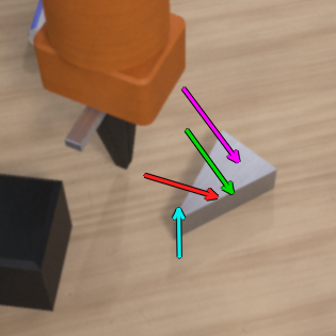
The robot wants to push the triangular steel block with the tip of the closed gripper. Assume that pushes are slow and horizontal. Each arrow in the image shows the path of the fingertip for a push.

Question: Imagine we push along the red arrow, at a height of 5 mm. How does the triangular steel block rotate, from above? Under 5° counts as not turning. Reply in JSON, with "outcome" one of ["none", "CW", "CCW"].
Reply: {"outcome": "CCW"}
